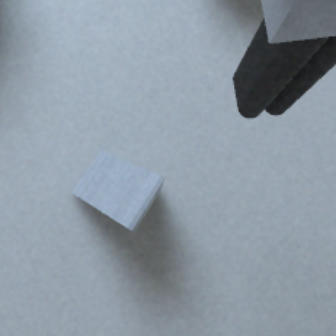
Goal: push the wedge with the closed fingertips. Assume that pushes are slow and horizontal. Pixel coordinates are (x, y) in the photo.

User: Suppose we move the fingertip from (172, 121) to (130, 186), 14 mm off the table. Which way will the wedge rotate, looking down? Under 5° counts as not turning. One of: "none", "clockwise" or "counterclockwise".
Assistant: none
